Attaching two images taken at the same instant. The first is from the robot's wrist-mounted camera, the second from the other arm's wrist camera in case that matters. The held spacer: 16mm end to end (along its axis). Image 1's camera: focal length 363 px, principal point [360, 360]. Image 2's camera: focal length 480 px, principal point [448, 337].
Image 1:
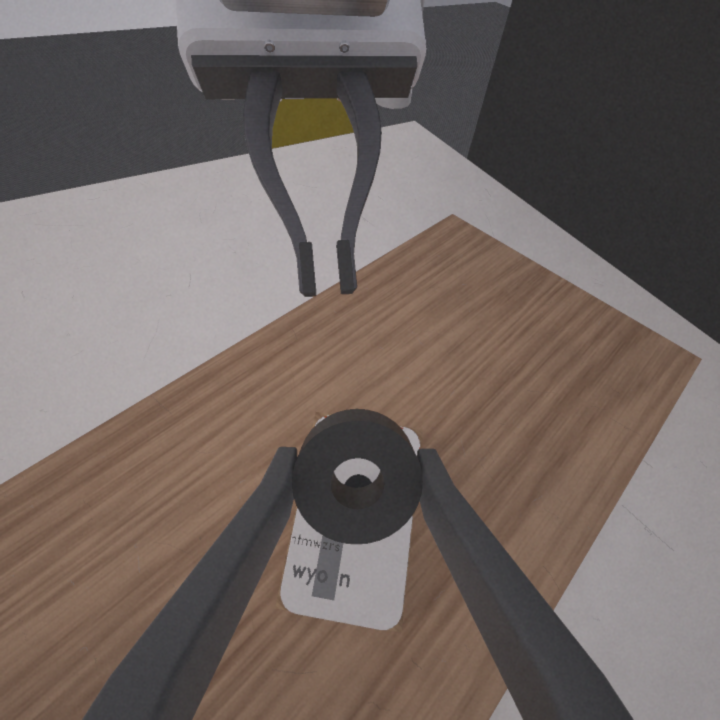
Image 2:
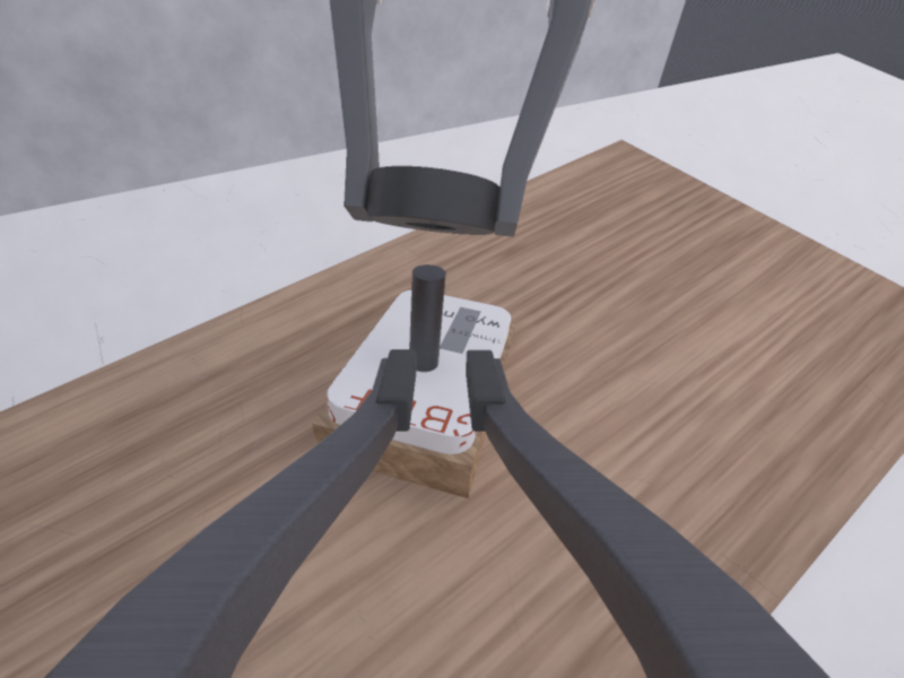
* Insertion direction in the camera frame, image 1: [-0.01, 0.34, 0.94]
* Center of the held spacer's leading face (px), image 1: [356, 465]
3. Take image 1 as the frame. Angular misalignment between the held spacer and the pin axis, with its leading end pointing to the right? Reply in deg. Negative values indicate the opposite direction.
-1
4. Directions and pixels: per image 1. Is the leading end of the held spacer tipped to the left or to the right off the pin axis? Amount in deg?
Left, 1°
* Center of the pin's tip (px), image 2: [429, 272]
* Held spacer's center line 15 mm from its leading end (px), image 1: [357, 483]
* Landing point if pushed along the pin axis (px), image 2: [427, 283]
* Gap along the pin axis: 23.5 mm
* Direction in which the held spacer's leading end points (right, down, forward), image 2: [-0.11, 0.99, 0.13]
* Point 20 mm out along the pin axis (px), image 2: [431, 225]
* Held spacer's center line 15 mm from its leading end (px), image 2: [435, 184]
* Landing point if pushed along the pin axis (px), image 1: [356, 468]
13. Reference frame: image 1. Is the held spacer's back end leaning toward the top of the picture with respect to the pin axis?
No
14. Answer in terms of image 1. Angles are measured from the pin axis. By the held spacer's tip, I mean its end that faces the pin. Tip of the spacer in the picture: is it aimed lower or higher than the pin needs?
higher
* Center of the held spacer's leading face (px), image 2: [431, 226]
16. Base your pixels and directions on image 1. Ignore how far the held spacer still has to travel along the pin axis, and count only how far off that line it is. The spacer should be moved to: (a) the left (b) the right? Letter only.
b
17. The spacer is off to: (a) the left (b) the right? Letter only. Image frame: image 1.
a
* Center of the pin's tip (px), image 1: [358, 490]
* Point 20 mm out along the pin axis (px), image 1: [358, 490]
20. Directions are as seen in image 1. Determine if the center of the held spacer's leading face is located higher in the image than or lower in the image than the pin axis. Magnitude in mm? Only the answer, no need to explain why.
Higher, 9.4 mm
